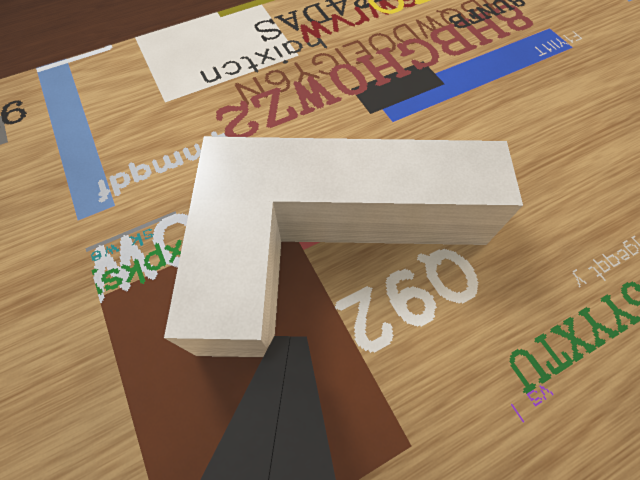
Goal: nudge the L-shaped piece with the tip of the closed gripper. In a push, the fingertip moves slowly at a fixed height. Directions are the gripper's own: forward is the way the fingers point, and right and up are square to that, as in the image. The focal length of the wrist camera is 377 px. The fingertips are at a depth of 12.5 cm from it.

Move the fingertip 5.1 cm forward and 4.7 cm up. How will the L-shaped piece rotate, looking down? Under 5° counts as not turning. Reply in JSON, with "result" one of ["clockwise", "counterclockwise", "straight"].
{"result": "clockwise"}
